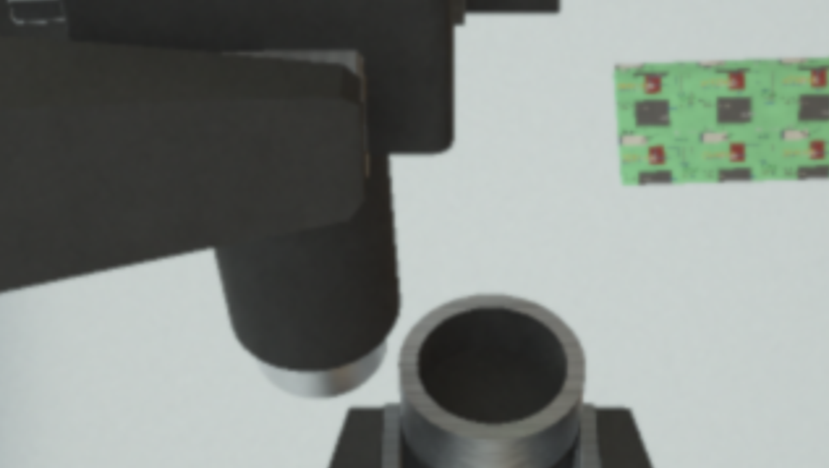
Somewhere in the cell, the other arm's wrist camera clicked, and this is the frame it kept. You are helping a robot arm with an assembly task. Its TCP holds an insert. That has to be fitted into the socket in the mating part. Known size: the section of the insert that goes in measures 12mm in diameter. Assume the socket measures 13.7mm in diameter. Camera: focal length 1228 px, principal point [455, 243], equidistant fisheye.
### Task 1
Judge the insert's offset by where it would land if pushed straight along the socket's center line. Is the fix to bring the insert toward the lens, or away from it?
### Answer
Toward the lens, 1.7 mm.
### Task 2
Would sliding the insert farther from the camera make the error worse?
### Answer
Yes
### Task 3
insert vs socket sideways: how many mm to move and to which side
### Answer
15.3 mm, right
